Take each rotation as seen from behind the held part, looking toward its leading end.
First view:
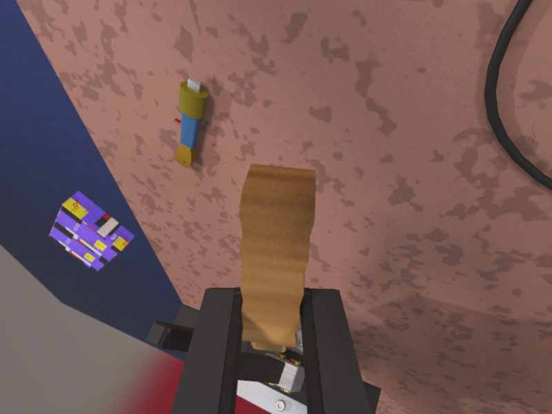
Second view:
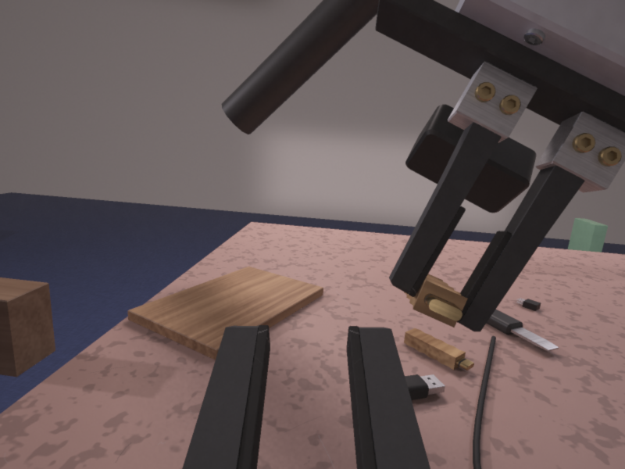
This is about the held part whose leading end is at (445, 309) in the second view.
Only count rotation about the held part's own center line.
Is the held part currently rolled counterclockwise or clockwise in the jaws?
Clockwise
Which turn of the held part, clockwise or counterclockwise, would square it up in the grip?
Counterclockwise
